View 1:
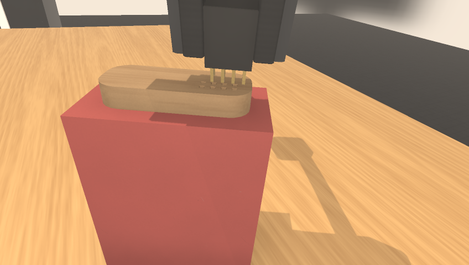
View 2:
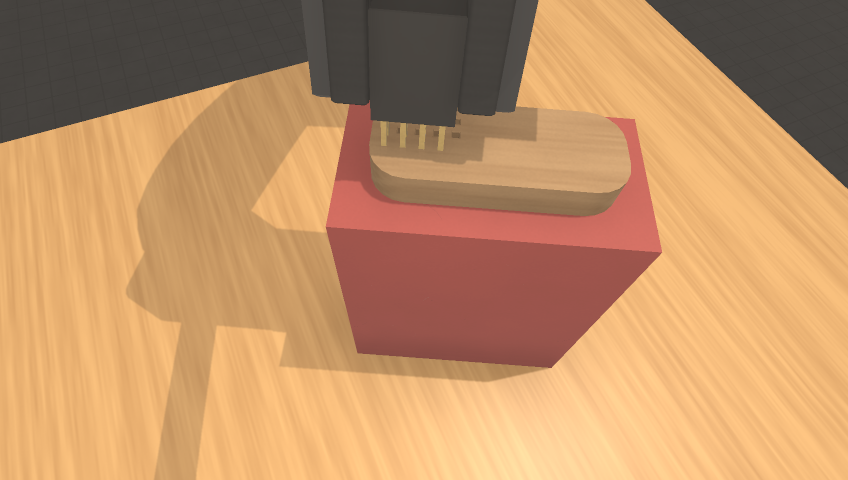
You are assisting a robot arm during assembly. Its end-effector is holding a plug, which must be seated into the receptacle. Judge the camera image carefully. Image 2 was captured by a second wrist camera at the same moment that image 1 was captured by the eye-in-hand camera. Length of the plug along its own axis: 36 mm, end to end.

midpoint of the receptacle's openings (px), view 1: (218, 85)
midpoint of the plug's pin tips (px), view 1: (228, 79)
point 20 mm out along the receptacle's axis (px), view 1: (220, 42)
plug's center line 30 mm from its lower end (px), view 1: (231, 18)
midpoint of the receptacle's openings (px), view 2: (429, 125)
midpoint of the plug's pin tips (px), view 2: (412, 141)
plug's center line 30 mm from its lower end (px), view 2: (418, 31)
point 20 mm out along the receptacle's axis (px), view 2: (433, 68)
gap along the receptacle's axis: 0.9 mm
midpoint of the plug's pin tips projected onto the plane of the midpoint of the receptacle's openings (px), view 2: (412, 143)
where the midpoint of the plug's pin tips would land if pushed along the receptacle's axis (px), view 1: (228, 81)

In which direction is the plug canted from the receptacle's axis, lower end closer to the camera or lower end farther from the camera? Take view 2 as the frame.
closer

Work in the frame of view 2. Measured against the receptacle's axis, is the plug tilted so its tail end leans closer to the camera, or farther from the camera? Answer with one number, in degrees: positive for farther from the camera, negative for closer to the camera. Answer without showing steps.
14

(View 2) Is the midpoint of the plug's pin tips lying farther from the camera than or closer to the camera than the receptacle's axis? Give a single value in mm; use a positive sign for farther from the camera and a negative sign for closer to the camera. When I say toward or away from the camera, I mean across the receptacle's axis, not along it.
-6.9

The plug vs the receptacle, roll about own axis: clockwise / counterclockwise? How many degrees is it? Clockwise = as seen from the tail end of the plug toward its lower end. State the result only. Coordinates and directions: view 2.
clockwise, 1°

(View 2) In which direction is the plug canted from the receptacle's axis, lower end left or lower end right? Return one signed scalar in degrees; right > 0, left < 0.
-1

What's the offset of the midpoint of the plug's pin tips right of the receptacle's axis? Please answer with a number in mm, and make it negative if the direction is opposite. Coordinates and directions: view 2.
-4.3

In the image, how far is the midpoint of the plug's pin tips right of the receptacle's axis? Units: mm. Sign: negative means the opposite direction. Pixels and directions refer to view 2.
-4.3

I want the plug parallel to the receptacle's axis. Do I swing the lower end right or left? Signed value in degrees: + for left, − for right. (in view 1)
1
